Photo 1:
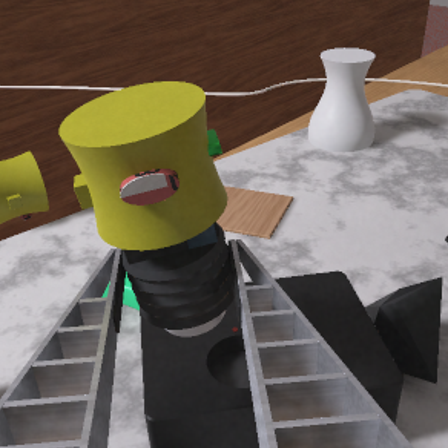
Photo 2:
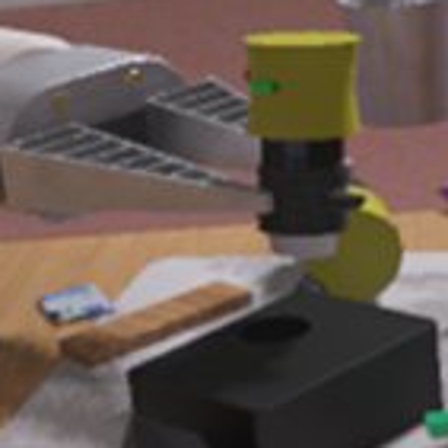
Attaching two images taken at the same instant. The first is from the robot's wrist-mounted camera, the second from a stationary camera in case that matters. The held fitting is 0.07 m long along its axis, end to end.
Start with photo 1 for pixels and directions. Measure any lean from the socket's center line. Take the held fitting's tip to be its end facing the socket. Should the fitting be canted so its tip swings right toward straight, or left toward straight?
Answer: Left
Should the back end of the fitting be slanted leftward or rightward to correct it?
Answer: It should be slanted rightward.
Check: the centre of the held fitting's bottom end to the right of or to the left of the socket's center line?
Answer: left
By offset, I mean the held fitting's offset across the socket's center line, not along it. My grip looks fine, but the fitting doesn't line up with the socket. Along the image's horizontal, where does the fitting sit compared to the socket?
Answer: To the left of it.
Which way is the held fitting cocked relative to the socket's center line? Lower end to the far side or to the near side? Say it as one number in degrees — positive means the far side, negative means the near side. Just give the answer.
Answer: 2
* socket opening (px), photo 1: (243, 360)
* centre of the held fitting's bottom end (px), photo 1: (193, 312)
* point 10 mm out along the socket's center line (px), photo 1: (242, 338)
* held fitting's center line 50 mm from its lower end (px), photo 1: (153, 179)
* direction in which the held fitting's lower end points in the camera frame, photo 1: [0.19, 0.80, 0.58]
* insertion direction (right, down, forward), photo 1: [0.03, 0.83, 0.55]
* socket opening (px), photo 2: (274, 329)
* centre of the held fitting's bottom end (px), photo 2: (302, 252)
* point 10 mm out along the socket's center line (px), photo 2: (270, 301)
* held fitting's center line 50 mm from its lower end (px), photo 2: (302, 100)
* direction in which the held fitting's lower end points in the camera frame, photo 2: [0.03, 0.96, 0.28]
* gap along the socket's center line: 22.5 mm
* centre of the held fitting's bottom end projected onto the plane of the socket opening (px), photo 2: (309, 315)
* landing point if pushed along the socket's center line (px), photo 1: (197, 362)
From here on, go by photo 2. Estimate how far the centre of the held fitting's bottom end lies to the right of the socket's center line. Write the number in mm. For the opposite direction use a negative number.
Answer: 12.4
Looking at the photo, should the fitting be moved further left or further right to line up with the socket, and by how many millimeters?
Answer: Further left, 12.4 mm
